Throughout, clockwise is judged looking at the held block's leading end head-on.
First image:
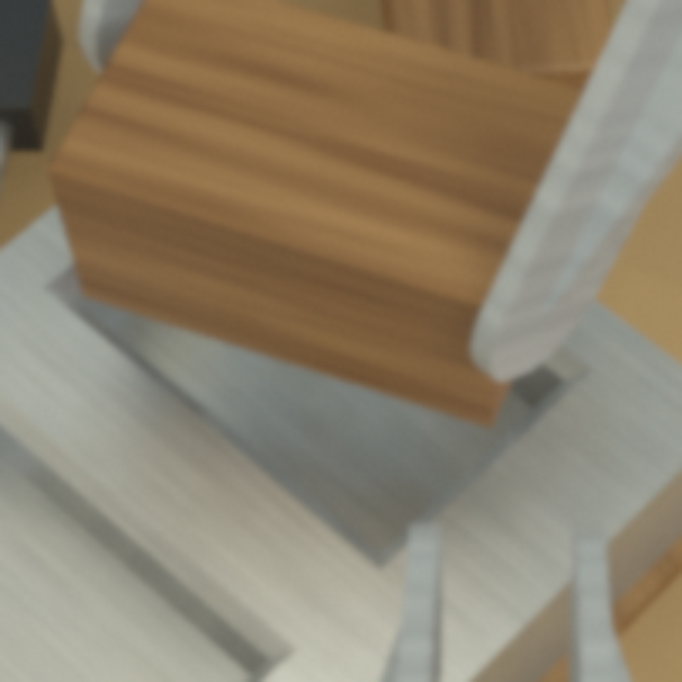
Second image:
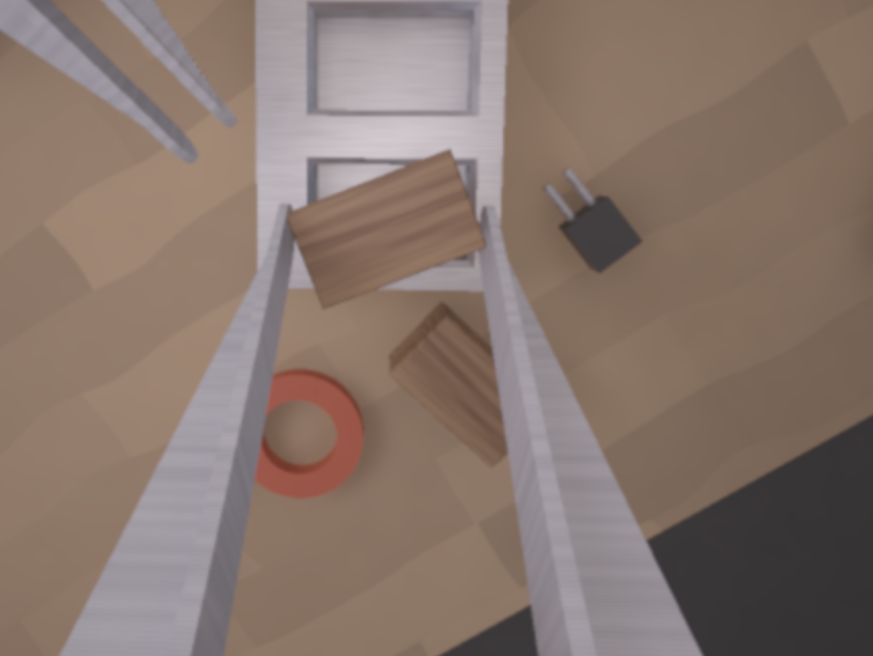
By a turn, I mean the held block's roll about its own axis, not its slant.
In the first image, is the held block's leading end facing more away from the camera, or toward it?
Away

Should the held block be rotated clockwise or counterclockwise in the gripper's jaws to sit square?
Counterclockwise

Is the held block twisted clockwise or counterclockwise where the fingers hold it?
Clockwise
